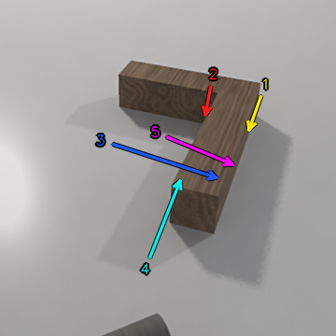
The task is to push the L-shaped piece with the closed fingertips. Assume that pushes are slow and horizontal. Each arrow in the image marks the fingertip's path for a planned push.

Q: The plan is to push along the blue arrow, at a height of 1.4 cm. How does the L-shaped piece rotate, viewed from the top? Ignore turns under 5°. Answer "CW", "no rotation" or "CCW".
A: CCW
